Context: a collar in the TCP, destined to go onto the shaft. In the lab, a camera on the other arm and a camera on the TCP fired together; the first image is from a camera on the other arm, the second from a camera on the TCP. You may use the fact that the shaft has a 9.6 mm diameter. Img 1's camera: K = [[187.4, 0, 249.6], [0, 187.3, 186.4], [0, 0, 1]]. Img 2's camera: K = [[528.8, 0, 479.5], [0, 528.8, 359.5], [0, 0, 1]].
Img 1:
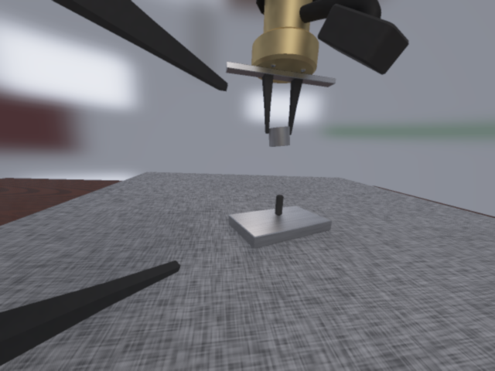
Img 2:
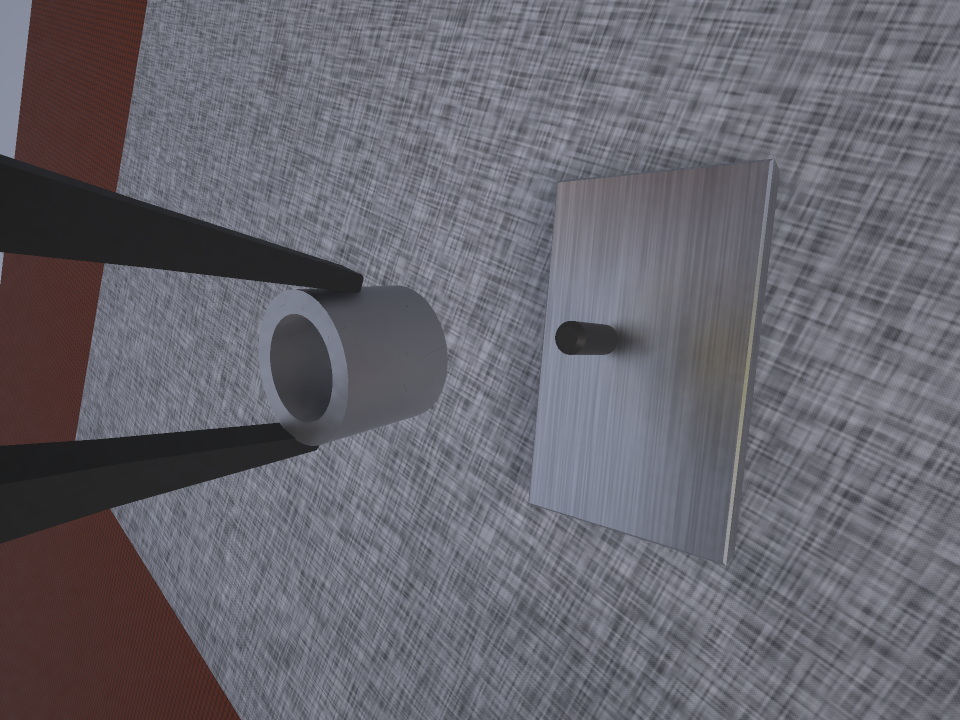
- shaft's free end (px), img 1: (280, 195)
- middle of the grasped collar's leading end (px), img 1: (279, 146)
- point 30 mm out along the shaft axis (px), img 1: (282, 171)
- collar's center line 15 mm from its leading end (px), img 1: (279, 133)
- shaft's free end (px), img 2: (567, 337)
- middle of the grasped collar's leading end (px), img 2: (400, 351)
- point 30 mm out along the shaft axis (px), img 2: (508, 334)
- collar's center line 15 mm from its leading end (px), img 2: (333, 363)
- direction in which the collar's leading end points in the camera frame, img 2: [0.63, -0.14, 0.76]
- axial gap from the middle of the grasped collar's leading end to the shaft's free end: 61 mm
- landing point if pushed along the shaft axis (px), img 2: (554, 352)
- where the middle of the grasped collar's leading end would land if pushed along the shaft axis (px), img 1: (275, 194)
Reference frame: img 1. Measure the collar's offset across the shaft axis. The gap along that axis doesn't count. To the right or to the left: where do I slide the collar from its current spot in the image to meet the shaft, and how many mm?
To the right, 6 mm
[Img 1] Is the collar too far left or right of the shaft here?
left
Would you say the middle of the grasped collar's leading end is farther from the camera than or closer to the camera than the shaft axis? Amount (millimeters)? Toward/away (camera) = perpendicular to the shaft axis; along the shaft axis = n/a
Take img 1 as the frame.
0 mm
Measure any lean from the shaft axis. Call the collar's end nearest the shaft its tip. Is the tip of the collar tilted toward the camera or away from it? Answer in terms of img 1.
away
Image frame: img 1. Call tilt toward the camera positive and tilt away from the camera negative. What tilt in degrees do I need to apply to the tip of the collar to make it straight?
+2.8°
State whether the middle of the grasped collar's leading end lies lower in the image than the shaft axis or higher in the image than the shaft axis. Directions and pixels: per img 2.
lower
